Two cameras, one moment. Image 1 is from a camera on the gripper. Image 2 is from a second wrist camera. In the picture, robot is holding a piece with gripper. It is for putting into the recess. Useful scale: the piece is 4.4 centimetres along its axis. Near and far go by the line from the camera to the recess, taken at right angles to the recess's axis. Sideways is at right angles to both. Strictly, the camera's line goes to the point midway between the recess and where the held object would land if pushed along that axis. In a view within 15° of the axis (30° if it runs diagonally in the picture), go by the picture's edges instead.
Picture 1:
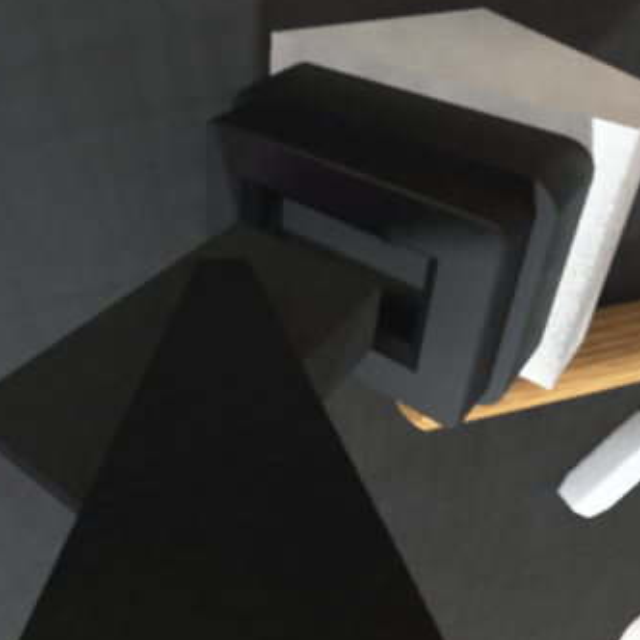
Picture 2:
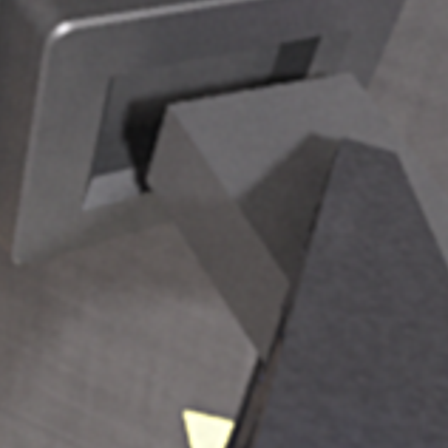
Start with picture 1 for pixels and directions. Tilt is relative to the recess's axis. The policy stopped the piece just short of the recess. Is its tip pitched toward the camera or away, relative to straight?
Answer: Its tip is pitched away from the camera.
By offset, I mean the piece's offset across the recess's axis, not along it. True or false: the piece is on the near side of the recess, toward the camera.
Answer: False
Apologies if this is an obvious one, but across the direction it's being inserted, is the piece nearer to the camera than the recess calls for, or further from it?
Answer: further
